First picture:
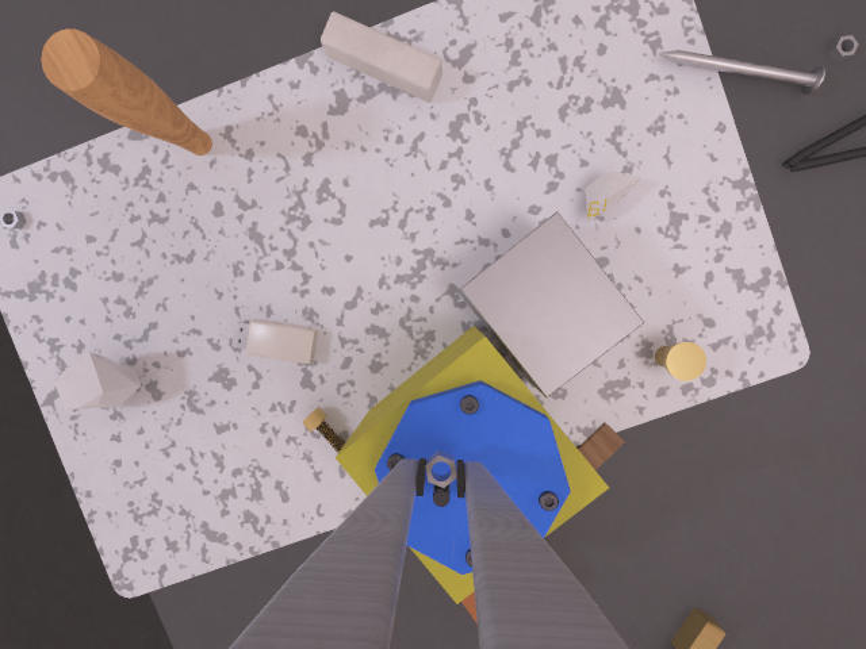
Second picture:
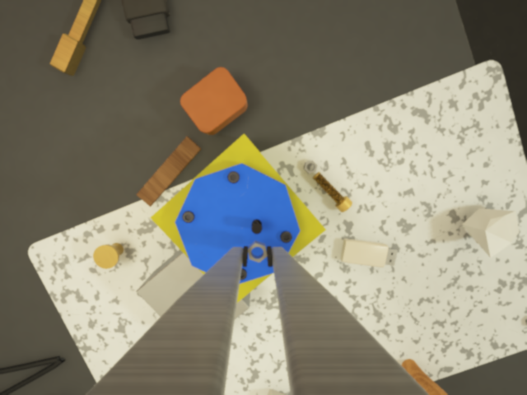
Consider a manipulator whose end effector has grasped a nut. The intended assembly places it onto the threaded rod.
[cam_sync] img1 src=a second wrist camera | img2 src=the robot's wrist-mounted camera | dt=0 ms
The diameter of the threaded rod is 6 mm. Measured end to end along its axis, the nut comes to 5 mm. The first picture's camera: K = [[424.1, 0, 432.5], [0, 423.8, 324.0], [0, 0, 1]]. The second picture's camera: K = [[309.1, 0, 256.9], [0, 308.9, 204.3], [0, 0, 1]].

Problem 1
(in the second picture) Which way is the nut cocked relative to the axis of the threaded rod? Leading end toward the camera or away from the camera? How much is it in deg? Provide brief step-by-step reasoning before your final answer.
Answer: Leading end at [257, 249]
10 mm back along its center line: [257, 255]
If it were straight, that would be at [257, 255]
The difference has a component of 0.0 px away from the camera
At about 1.87 px/mm, that's 0.0 / 1.87 = 0.0 mm
Its back end leans asin(0.0 / 10) = 0° that way
So: 0 deg
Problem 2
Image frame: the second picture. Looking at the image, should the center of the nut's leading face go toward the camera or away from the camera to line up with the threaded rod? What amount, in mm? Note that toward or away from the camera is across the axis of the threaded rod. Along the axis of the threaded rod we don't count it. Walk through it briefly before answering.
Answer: The second picture: leading end at [257, 249], threaded rod at [256, 228]
The first picture: leading end at [441, 465], threaded rod at [441, 499]
Let g be the gap along the axis, d the offset away from the second picture's camera, and s the offset to the right in the second picture
s ≈ 0.4 mm
In the second picture it looks 11.4 mm out along the axis: 0.24 g + 0.97 d = 11.4
In the first picture it looks -10.5 mm out along the axis: 0.43 g - 0.9 d = -10.5
Solving: g = 0.1 mm, d = 11.7 mm
So: toward, 11.7 mm
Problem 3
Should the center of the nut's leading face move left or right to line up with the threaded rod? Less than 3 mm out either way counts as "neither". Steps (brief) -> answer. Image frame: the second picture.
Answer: Leading end at [257, 249], threaded rod at [256, 228]
Gap along the axis ≈ 0.1 mm
Pushed straight on, it lands at [257, 249]
Its miss has a component of 0.7 px right
Scale that way ≈ 1.84 px/mm
Offset = 0.7 / 1.84 = 0.4 mm
So: neither
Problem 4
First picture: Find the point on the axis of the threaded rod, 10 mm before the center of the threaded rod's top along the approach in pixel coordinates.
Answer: [440, 513]
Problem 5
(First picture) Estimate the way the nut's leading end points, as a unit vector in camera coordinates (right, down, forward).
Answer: [0.03, -0.05, 1.00]
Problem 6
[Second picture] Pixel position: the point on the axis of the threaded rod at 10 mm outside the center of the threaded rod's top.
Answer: [256, 233]
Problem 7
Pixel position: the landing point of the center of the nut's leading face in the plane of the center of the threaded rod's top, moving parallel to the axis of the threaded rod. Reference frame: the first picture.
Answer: [441, 465]
